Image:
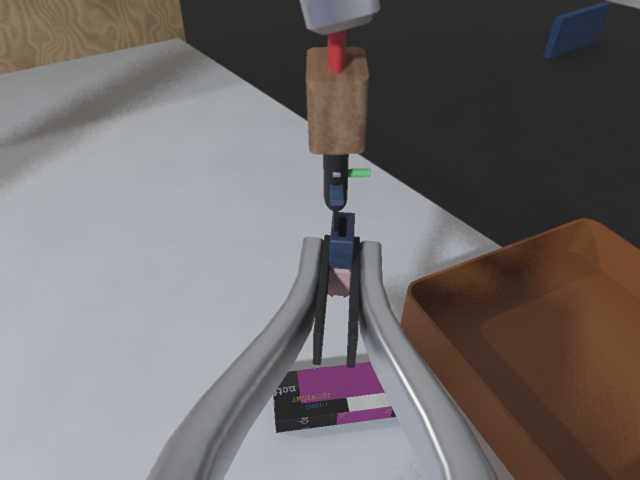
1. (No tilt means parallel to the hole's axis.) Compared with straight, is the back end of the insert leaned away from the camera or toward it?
Toward the camera

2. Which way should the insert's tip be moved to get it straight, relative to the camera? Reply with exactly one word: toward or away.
toward

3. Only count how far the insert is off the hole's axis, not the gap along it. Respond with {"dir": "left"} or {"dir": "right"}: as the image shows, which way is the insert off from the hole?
{"dir": "left"}

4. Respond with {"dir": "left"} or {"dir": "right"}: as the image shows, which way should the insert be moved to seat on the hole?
{"dir": "right"}

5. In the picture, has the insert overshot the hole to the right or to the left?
It has overshot to the left.

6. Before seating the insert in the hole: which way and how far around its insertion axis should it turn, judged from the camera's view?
clockwise 4.9°

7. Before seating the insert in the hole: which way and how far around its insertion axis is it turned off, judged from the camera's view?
counterclockwise 4.9°

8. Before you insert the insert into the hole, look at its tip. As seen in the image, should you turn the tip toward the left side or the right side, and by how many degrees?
The left side, 1.8 degrees

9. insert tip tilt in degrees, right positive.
1.8

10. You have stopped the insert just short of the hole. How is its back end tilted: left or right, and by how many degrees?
Left, 1.8°
